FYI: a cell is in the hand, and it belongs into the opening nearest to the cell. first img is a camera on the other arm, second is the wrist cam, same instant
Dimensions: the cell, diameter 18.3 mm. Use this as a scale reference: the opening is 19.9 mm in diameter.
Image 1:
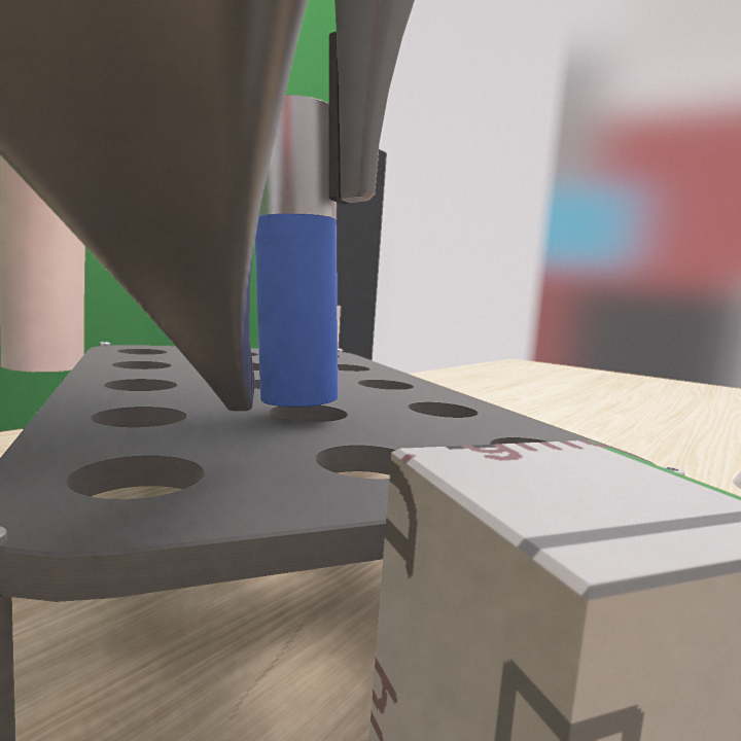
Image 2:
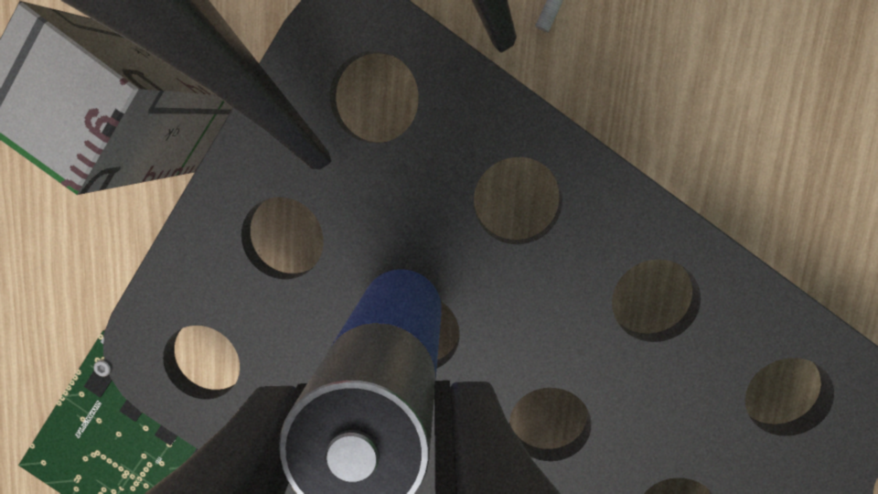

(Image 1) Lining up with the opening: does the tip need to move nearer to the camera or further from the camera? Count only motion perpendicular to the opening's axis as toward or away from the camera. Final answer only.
further
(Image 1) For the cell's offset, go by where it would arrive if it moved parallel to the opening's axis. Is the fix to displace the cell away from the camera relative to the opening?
Yes
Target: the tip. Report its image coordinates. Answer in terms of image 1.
(299, 399)
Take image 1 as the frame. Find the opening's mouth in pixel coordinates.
(309, 412)
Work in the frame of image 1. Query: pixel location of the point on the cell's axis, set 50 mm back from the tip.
(294, 180)
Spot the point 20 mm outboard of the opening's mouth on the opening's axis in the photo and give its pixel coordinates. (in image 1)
(313, 334)
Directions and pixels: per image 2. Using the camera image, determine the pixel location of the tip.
(401, 308)
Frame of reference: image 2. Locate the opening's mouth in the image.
(418, 333)
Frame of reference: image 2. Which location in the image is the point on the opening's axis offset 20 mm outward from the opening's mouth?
(407, 368)
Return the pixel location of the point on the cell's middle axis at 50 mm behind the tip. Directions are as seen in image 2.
(371, 400)
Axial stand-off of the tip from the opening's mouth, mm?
5.0 mm
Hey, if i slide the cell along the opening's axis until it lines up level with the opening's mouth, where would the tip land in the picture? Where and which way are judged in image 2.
(404, 301)
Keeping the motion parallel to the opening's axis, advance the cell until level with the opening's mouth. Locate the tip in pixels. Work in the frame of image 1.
(298, 419)
